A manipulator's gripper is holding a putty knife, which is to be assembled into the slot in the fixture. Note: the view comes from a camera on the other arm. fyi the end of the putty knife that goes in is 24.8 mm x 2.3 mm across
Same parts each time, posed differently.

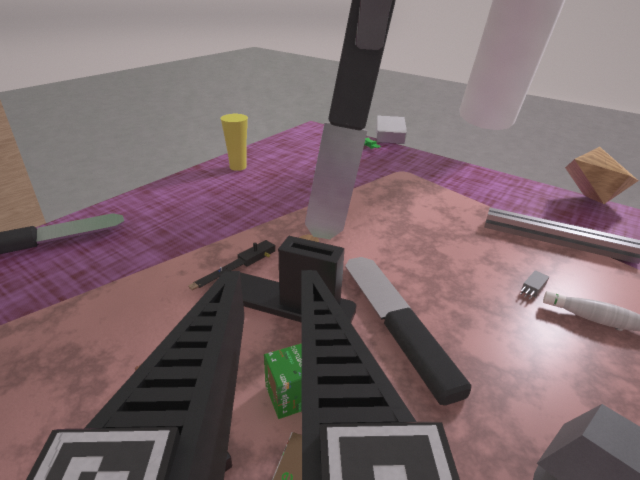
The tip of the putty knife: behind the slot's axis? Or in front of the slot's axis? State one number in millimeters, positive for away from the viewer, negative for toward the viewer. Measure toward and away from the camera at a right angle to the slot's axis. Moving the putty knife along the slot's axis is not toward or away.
-3.5

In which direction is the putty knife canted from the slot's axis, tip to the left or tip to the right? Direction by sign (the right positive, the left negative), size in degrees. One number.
-9

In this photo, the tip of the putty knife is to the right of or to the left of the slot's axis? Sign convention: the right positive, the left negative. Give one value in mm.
6.3

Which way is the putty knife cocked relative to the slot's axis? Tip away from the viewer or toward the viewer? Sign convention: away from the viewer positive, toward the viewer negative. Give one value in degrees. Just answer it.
-8

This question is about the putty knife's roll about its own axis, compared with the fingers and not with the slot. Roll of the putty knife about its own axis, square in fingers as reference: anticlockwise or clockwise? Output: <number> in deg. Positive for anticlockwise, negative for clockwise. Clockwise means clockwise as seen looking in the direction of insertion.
-2
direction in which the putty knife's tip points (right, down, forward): [-0.18, 0.88, 0.43]

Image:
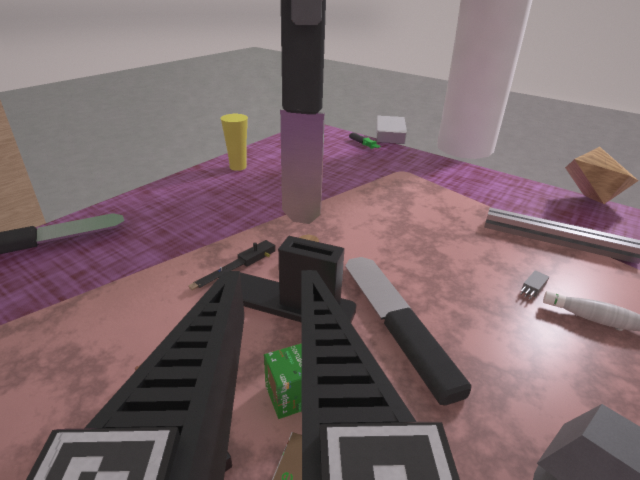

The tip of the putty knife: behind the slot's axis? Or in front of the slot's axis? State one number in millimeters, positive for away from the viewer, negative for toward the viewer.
1.9

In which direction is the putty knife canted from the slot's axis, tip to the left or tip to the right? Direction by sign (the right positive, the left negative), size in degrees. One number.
0

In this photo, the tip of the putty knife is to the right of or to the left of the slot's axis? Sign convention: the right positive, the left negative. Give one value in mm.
-6.9

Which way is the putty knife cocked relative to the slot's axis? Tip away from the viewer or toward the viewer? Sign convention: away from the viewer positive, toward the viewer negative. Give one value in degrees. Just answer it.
0

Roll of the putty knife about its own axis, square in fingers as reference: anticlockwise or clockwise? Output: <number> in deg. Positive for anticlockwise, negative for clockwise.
-15
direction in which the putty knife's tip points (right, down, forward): [-0.02, 0.83, 0.55]

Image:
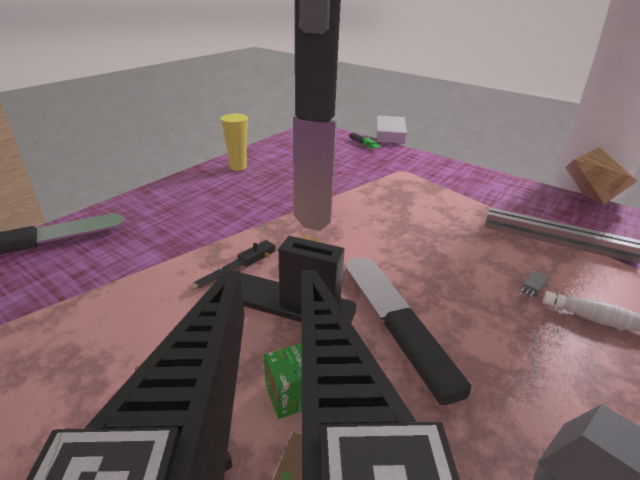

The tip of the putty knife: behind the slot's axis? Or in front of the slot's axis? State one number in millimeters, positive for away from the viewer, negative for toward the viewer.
0.0

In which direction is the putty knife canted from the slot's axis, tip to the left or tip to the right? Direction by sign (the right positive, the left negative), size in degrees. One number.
0

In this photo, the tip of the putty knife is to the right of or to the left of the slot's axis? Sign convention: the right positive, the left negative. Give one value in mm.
0.0

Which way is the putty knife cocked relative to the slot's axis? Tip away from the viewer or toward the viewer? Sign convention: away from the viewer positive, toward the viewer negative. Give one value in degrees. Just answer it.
0

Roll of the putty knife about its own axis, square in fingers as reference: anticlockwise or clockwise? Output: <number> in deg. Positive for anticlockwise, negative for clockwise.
0
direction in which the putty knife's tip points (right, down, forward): [-0.02, 0.83, 0.55]
